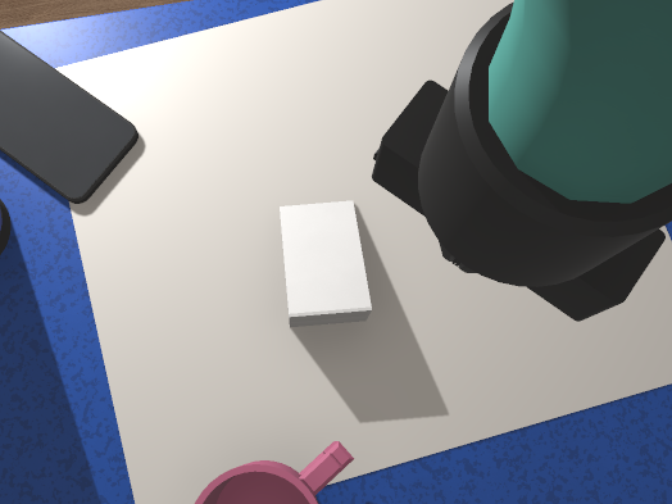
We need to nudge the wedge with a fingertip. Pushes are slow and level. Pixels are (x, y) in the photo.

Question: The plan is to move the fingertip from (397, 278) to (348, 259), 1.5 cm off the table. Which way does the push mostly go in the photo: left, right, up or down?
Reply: left

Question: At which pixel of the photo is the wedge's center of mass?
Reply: (324, 275)

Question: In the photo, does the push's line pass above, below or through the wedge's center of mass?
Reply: Above it

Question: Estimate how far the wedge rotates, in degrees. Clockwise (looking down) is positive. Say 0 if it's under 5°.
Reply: -21
